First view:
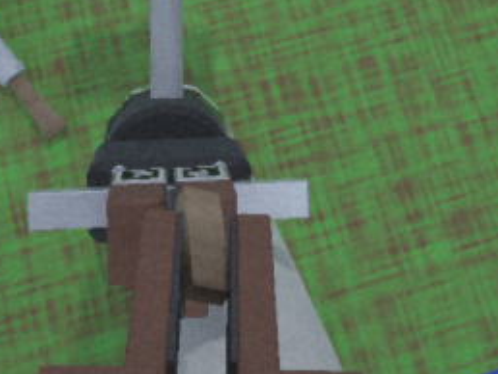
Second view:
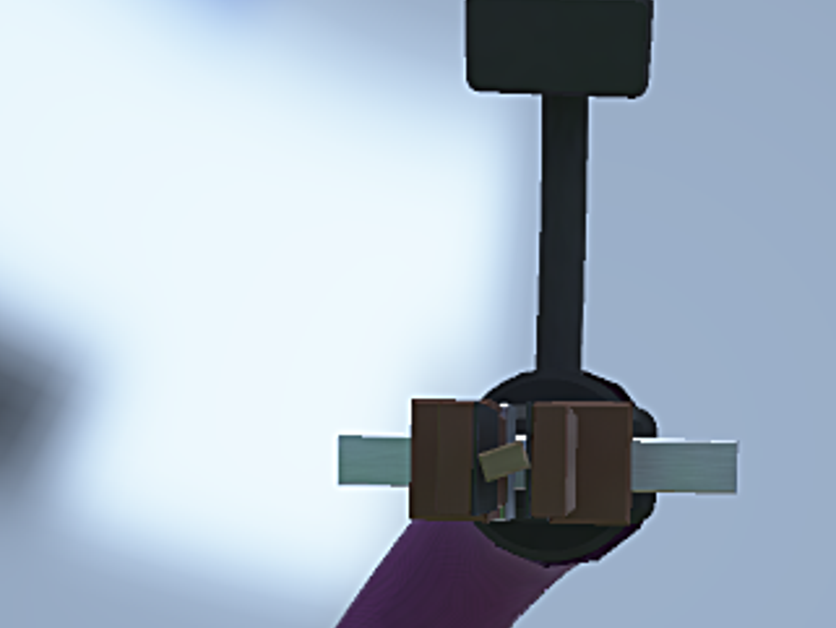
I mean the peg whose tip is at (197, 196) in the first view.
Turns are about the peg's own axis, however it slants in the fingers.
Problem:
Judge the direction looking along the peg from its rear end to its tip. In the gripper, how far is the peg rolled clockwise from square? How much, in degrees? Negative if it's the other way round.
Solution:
20.2
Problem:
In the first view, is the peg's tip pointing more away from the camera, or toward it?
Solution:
away
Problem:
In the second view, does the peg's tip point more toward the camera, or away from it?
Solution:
toward
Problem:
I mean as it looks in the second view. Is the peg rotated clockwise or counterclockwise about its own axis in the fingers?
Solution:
counterclockwise
